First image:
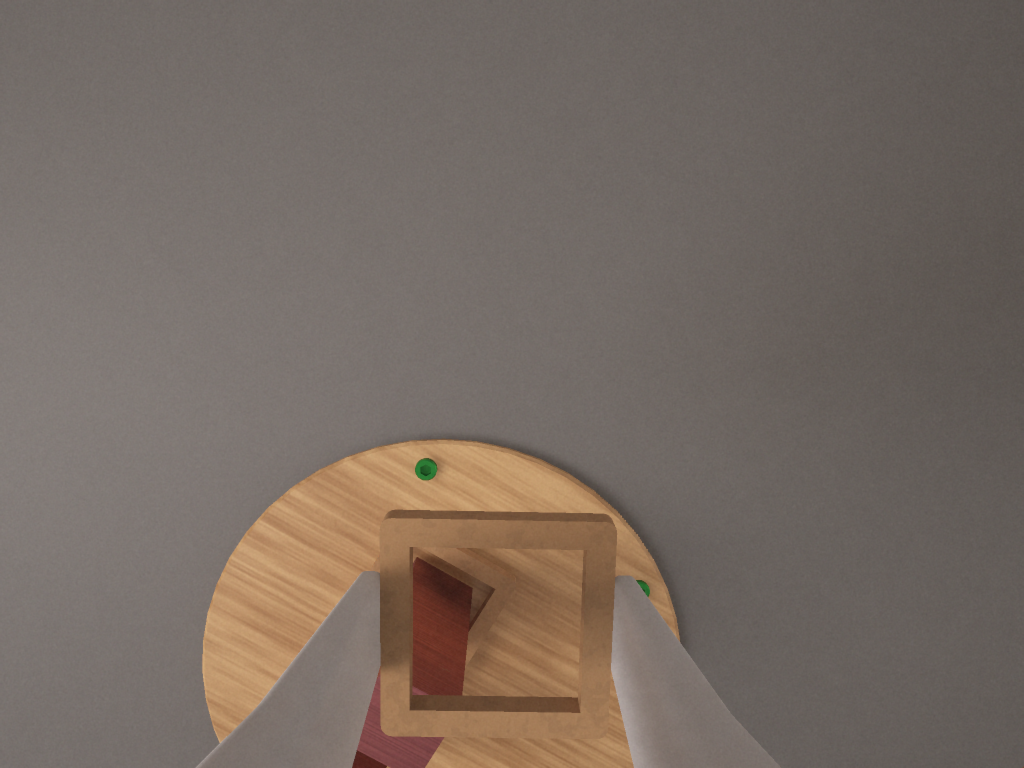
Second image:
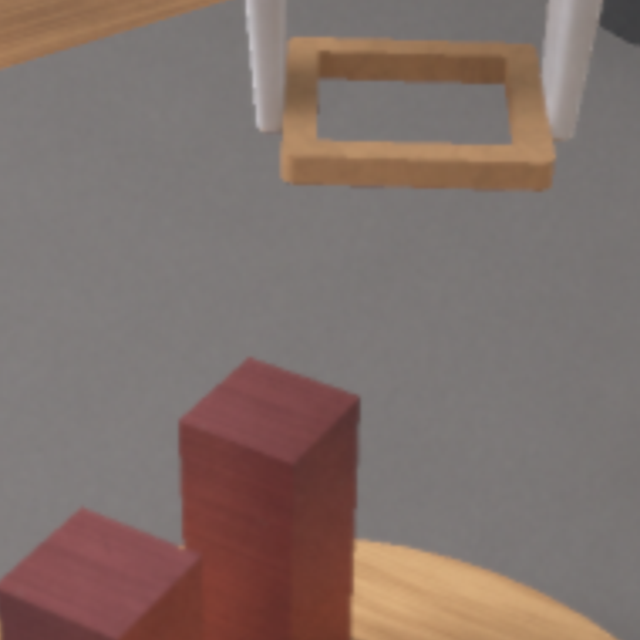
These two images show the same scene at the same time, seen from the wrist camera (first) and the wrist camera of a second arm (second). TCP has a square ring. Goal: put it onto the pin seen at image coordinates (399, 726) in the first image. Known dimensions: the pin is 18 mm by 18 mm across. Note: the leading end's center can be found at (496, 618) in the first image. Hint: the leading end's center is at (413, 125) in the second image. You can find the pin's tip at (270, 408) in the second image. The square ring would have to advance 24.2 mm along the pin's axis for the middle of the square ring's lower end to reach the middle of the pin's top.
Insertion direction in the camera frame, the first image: [-0.01, -0.16, 0.99]
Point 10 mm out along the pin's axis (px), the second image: (270, 346)
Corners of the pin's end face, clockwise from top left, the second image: (177, 420), (249, 356), (360, 396), (293, 463)
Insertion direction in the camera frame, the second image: [-0.03, 0.75, 0.66]
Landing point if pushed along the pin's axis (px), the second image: (405, 273)
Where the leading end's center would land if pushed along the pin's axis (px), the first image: (498, 560)
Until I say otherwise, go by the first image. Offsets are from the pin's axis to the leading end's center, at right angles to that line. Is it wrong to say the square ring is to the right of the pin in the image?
No
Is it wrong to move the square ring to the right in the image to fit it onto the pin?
Yes
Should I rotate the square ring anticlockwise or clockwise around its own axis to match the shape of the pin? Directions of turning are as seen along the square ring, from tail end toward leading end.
Clockwise
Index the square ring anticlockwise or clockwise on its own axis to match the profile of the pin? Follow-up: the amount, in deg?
Clockwise, 30°
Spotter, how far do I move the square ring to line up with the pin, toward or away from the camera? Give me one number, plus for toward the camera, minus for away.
-38 mm
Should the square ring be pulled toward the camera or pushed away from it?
pushed
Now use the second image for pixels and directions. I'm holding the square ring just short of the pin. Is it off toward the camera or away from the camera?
It's off away from the camera.
